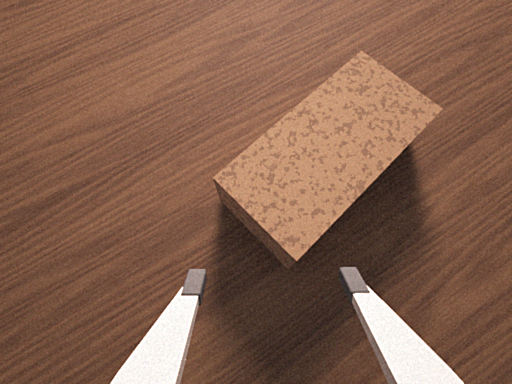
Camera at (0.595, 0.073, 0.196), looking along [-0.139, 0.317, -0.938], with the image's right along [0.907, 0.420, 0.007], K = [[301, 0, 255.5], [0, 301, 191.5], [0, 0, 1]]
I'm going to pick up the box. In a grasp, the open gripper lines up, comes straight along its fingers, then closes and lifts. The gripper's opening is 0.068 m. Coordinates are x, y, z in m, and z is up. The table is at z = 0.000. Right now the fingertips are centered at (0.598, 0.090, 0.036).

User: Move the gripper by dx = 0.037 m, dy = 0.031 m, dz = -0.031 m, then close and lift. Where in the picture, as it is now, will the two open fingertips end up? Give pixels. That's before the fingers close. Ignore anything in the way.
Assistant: (289, 258) and (397, 256)

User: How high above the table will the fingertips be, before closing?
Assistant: 0.005 m

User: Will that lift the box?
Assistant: No.

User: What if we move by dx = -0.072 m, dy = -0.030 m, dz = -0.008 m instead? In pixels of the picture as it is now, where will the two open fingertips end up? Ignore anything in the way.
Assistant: (65, 269) and (191, 267)

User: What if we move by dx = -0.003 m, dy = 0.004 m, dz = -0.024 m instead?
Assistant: (211, 270) and (325, 269)

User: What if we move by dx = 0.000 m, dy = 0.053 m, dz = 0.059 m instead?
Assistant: (249, 131) and (424, 130)

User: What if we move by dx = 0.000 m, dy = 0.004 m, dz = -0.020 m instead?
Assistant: (214, 271) and (331, 270)
